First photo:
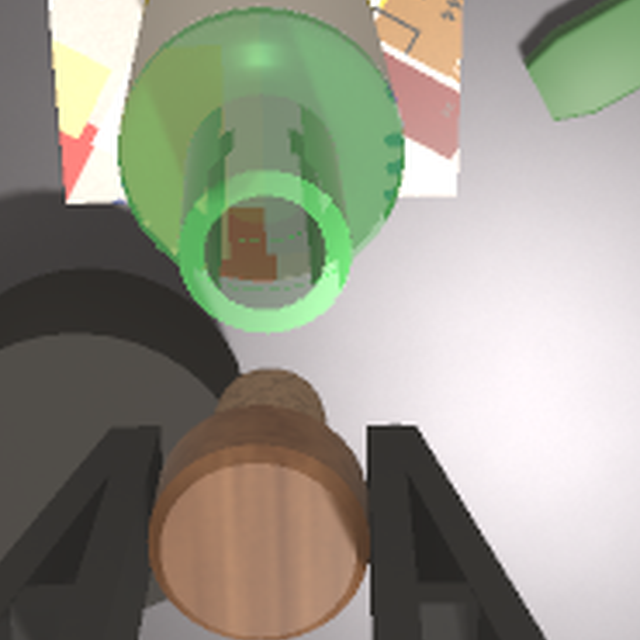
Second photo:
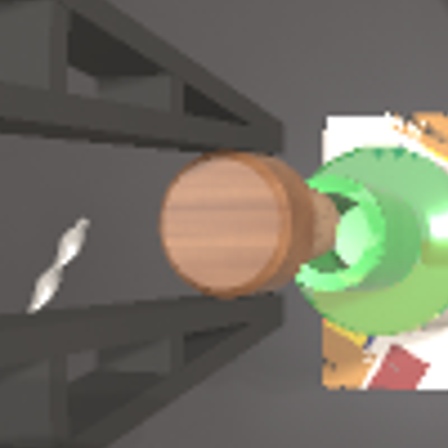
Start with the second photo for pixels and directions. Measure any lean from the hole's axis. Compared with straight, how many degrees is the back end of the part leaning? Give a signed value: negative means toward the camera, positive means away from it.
+4.0°
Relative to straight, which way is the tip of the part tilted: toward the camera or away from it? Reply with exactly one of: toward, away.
toward
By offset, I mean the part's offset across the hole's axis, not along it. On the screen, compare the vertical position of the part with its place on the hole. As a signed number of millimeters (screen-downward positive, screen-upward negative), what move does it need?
+1 mm
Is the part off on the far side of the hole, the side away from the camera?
No
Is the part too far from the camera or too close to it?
Too close to the camera, by 4 mm.
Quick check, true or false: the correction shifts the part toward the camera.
False
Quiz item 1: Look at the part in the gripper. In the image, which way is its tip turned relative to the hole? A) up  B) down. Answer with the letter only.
A
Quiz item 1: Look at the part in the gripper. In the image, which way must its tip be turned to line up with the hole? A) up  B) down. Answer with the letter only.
B
